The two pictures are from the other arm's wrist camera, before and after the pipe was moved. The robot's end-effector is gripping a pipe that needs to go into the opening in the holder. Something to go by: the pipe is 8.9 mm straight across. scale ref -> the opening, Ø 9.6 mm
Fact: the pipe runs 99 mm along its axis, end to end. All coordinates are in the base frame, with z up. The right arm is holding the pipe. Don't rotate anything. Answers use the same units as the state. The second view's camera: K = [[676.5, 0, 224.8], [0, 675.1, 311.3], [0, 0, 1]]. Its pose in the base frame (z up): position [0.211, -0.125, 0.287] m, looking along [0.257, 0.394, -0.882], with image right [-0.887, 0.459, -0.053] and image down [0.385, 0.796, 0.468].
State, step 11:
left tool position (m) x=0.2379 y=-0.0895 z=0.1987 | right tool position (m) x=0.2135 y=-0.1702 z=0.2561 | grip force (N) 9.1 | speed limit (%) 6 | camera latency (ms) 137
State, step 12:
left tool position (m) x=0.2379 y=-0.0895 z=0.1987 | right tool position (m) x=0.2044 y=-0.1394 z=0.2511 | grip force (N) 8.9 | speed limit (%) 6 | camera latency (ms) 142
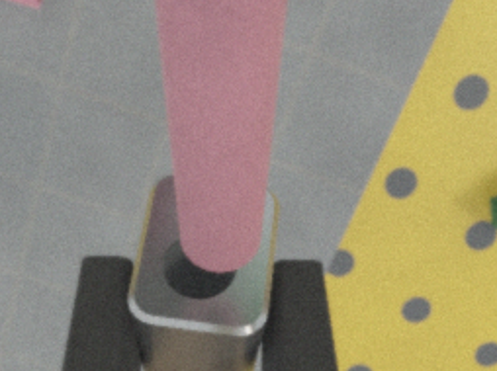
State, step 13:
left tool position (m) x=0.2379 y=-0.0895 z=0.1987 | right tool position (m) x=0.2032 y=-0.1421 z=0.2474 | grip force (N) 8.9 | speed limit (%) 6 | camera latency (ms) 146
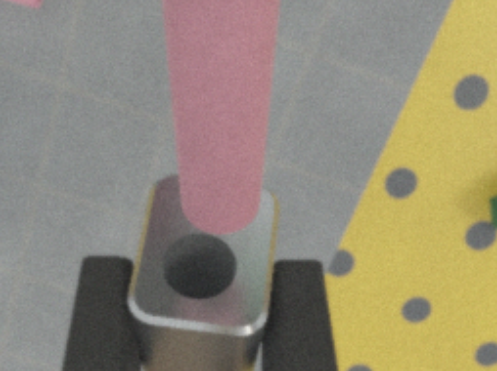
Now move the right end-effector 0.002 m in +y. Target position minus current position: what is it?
x=0.0000 y=0.0020 z=0.0000
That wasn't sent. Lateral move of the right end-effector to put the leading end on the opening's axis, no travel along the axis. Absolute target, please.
x=0.2057 y=-0.1421 z=0.2492
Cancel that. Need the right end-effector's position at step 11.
x=0.2135 y=-0.1702 z=0.2561
